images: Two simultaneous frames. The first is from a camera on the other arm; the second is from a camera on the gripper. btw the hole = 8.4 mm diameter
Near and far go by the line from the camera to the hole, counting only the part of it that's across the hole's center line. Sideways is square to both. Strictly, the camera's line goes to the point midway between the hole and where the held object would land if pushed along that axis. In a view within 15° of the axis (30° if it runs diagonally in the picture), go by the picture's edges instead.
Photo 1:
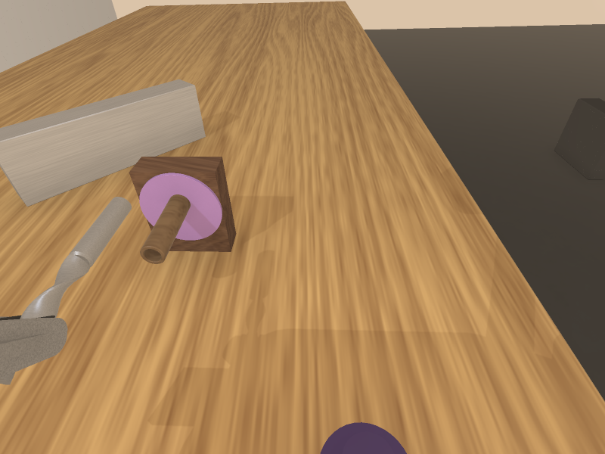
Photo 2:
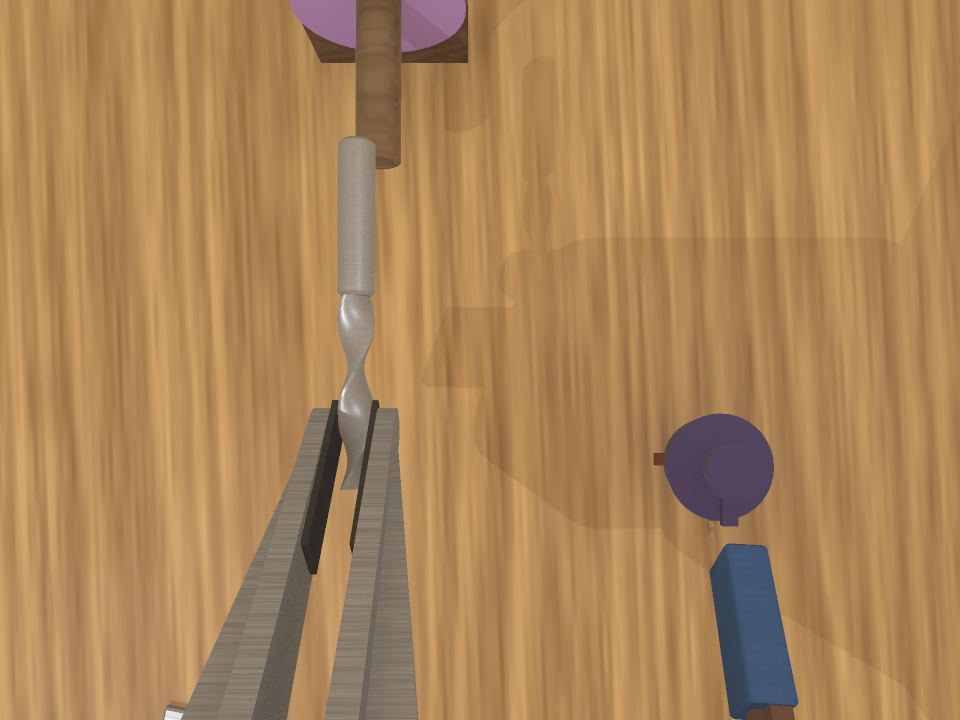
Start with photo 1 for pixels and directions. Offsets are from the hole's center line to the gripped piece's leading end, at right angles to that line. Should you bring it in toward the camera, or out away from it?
Out away from it
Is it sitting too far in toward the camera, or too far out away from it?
Too far in toward the camera
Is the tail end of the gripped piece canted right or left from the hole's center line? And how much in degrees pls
0.0 degrees
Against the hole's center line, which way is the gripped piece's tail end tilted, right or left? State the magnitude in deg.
0.0 degrees
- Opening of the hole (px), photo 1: [152, 255]
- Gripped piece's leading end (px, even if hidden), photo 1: [122, 203]
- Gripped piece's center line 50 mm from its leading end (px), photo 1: [49, 303]
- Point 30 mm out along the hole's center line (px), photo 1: [125, 306]
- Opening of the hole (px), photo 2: [378, 162]
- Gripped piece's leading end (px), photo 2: [356, 141]
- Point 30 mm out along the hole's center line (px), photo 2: [378, 275]
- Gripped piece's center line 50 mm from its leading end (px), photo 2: [355, 377]
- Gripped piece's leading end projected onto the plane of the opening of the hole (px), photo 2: [356, 109]
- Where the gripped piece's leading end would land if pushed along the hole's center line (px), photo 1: [129, 194]
